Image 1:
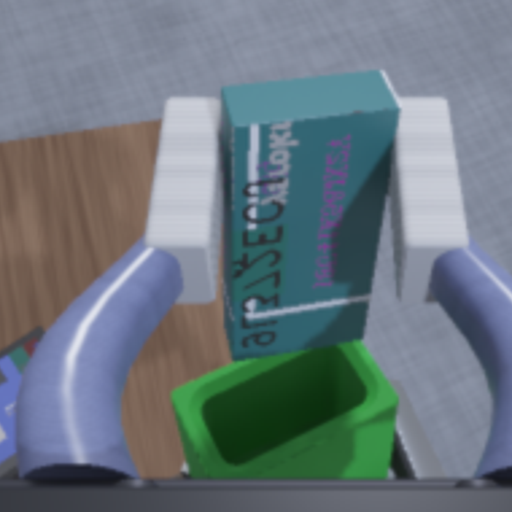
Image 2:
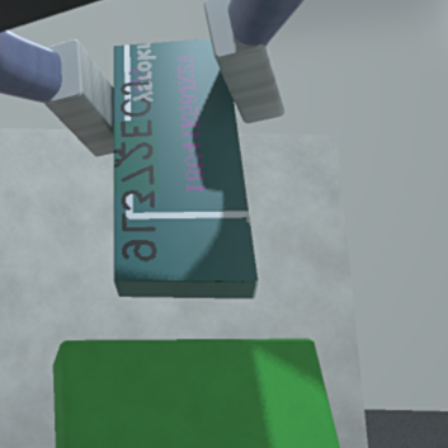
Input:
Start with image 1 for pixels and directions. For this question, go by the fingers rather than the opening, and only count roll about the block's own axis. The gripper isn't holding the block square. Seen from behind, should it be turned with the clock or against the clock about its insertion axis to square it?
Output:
It should be turned with the clock.
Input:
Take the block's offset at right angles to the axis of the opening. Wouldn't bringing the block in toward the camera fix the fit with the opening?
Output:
Yes
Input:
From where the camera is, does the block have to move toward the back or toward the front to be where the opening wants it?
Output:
front
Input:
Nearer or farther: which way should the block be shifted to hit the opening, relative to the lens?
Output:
Nearer
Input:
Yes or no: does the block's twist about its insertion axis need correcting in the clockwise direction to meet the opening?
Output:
No
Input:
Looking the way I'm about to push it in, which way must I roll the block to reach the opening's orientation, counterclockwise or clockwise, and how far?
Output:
Counterclockwise, 14°.
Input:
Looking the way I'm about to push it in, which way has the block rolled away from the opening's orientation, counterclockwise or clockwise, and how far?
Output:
Clockwise, 14°.
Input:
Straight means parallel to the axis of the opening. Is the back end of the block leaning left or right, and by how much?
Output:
Right, 4°
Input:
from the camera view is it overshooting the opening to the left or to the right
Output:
to the right
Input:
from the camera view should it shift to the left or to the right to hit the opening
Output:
to the left
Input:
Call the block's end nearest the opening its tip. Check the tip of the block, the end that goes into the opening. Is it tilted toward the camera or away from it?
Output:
Toward the camera
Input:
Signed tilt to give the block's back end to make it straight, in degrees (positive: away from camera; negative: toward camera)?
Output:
-5°
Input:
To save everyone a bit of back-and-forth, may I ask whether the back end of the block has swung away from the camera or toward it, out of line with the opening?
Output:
Away
